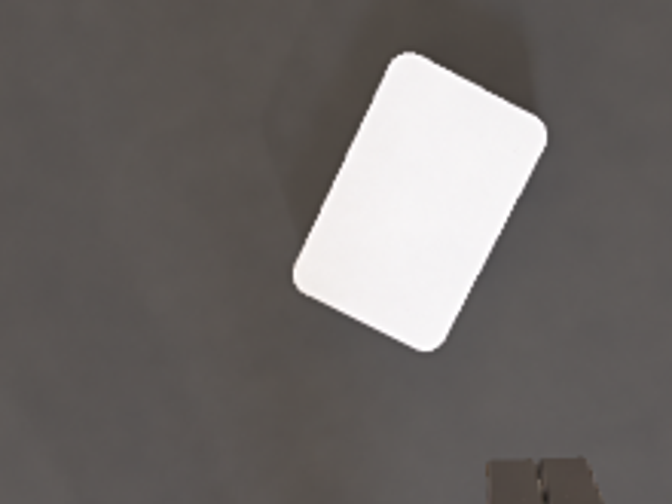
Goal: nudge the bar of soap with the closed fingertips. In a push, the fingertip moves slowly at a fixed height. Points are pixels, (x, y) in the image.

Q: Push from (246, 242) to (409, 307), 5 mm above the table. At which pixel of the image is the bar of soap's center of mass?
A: (419, 204)

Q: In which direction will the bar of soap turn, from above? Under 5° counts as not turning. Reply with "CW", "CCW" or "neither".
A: CCW
